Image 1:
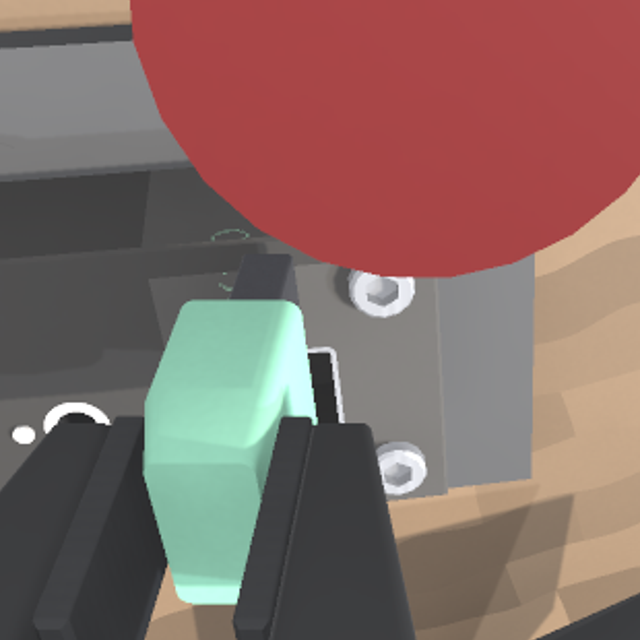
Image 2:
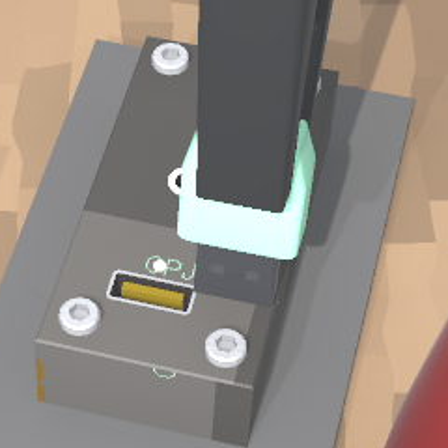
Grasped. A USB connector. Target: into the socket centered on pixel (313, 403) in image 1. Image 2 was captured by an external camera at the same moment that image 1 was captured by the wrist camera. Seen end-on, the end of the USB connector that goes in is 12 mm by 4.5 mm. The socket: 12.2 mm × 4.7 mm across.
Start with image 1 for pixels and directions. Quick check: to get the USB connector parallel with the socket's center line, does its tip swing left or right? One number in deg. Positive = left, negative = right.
+10.0
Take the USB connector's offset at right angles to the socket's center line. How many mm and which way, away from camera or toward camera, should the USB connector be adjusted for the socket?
12.3 mm away from the camera.
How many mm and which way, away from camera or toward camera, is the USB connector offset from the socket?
12.3 mm toward the camera.
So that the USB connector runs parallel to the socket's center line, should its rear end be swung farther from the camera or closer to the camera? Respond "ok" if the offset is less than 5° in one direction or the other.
ok
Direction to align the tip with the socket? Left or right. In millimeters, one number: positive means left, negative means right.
-2.9
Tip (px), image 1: (276, 309)
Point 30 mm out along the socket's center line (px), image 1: (331, 615)
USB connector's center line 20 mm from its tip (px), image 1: (240, 444)
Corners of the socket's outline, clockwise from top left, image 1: (282, 355), (330, 350), (342, 447), (297, 452)
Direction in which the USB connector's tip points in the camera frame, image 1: [0.00, -0.67, 0.74]
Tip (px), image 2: (234, 291)
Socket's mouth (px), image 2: (151, 292)
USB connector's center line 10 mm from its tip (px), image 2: (240, 240)
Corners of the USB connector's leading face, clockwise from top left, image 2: (199, 273), (276, 289), (270, 308), (192, 292)
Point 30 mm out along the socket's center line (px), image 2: (155, 159)
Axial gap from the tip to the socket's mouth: 1.8 mm
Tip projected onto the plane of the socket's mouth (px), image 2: (234, 298)
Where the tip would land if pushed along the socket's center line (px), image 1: (276, 299)
